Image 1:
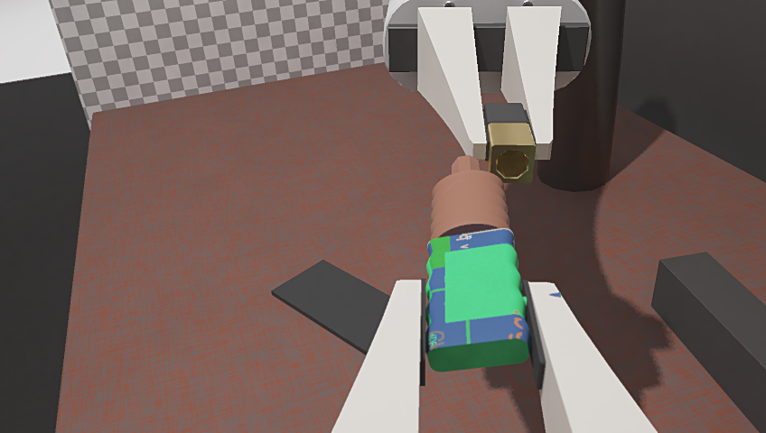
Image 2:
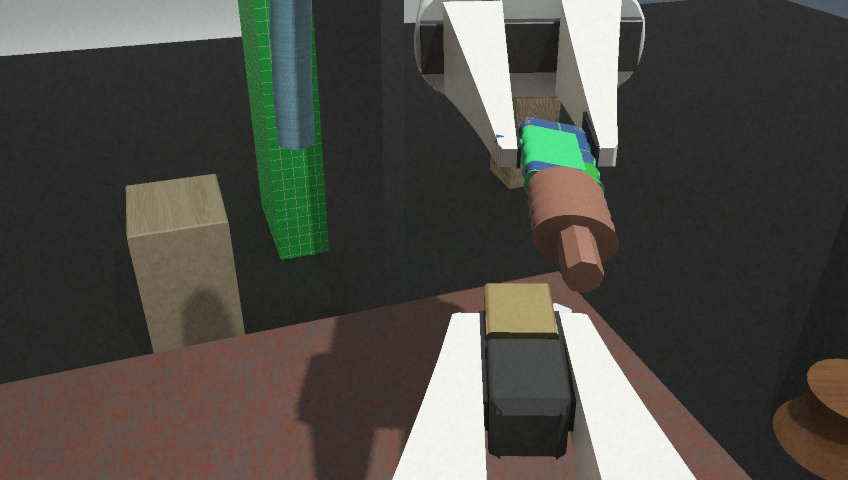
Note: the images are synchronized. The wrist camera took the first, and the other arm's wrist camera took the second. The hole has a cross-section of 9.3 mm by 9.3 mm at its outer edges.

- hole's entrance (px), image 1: (512, 164)
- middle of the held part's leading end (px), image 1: (466, 167)
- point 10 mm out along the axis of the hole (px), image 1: (516, 180)
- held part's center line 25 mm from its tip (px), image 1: (468, 210)
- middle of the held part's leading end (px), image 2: (583, 277)
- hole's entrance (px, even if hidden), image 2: (515, 310)
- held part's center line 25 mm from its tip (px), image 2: (570, 219)
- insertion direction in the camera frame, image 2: [-0.05, 0.51, -0.86]
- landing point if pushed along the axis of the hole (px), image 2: (589, 298)
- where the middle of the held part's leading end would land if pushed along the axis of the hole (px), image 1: (464, 155)
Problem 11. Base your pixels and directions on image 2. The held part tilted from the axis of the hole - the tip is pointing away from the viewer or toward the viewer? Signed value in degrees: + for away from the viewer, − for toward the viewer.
0
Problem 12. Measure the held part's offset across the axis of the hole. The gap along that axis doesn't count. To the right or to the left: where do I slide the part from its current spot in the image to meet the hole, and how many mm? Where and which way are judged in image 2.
To the left, 15.0 mm
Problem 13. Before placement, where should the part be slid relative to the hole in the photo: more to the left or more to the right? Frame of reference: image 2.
It should be slid more to the left.
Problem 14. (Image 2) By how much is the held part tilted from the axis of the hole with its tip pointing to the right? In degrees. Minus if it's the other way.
-1
